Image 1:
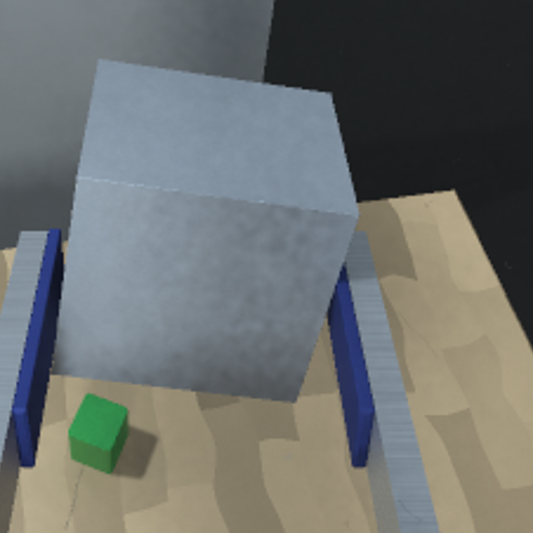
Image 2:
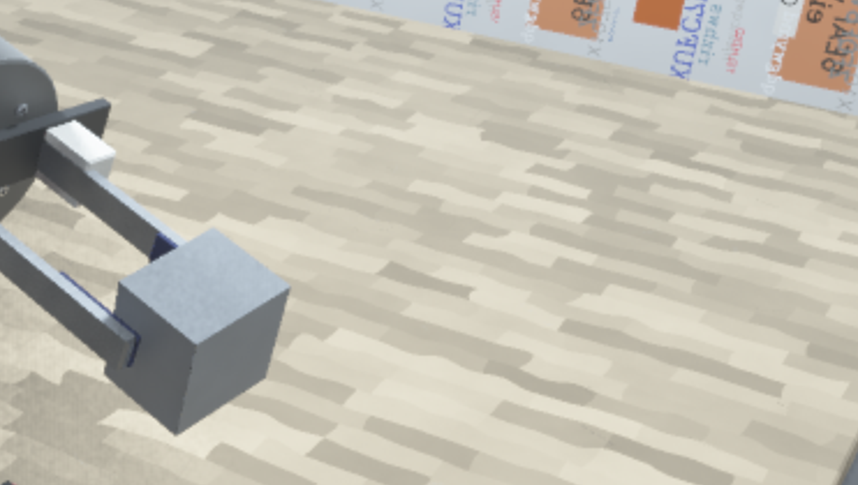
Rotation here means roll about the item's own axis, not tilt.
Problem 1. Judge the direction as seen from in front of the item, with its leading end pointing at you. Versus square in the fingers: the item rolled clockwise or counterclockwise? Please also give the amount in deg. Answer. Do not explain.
Counterclockwise, 9.7 degrees

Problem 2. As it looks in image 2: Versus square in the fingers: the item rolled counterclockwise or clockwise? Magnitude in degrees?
Counterclockwise, 9.7 degrees
